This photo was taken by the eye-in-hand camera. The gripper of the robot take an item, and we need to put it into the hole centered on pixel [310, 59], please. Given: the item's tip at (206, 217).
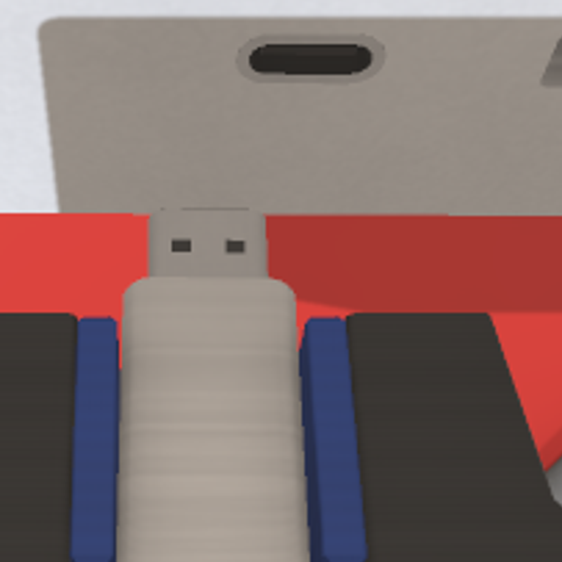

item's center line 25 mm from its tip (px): (211, 553)
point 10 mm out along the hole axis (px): (320, 172)
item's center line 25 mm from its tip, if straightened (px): (216, 553)
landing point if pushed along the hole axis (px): (203, 114)

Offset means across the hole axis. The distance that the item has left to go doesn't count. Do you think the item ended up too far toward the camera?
No

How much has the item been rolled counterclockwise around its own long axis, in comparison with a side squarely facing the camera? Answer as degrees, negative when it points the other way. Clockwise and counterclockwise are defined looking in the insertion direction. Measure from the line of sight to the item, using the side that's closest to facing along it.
-3
